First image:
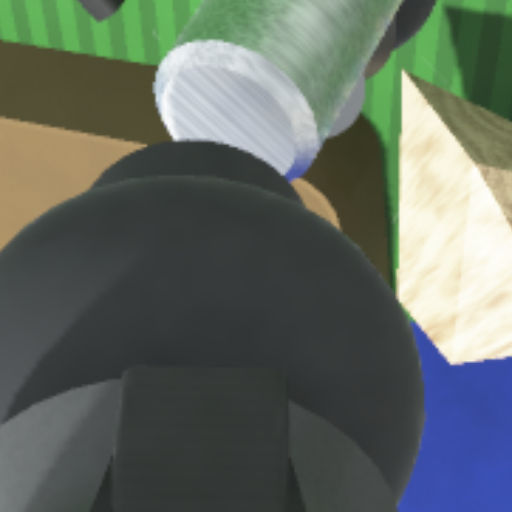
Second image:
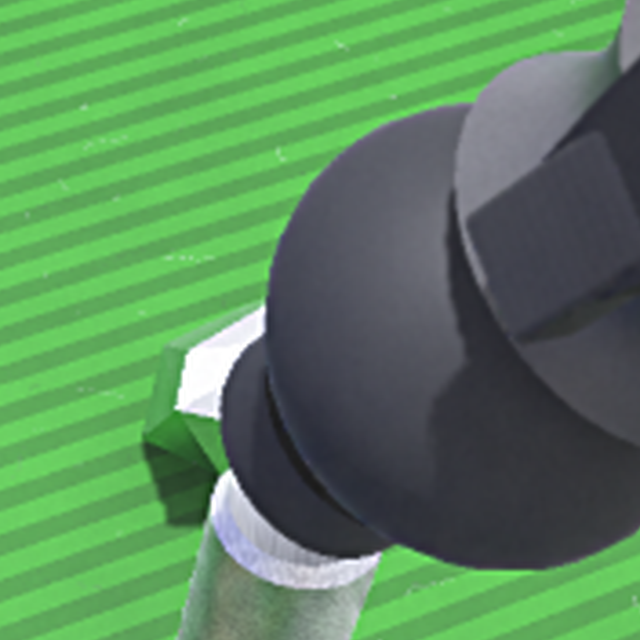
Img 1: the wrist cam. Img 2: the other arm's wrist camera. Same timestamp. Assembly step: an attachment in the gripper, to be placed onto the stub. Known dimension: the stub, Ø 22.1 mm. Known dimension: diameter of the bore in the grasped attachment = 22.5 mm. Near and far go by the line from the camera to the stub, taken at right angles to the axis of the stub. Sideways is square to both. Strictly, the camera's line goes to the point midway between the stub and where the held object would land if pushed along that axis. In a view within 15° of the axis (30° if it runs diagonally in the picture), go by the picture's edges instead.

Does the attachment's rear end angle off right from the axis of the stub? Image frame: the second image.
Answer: Yes
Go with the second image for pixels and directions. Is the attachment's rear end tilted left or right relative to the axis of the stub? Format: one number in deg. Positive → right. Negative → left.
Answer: 26
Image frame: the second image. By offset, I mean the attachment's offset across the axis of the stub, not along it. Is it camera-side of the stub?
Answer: Yes.
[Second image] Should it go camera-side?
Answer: No.
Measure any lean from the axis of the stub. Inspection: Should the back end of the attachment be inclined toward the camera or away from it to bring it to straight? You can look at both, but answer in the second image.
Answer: The back end should be inclined 7° away from the camera.
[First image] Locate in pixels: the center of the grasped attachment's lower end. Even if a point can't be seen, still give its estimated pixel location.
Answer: (194, 248)
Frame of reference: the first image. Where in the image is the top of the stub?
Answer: (228, 127)
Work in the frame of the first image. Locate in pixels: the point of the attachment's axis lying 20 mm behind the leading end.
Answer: (187, 352)
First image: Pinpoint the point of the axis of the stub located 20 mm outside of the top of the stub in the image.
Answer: (159, 240)
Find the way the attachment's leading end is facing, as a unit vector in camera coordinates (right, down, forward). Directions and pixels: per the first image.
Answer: [0.01, -0.71, 0.70]
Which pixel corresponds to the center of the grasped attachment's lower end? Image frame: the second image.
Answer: (322, 442)
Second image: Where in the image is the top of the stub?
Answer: (302, 506)
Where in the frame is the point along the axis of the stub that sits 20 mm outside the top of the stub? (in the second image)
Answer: (336, 400)
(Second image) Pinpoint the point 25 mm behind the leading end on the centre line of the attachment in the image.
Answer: (463, 355)
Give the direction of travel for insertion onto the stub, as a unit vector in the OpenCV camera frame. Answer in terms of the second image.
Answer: [-0.02, 0.58, 0.82]
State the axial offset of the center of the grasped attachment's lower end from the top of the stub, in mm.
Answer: 17.1 mm
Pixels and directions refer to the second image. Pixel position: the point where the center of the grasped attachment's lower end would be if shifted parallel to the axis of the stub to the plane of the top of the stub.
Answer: (294, 531)
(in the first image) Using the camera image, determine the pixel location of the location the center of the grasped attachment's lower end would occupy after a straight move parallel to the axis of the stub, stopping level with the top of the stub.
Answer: (251, 152)
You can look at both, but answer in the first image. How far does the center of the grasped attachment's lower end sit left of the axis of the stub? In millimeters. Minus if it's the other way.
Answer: -3.9
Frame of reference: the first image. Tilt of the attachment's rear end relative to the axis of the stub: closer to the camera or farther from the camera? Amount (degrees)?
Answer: Closer, 23°
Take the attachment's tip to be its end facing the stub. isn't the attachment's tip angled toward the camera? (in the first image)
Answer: no
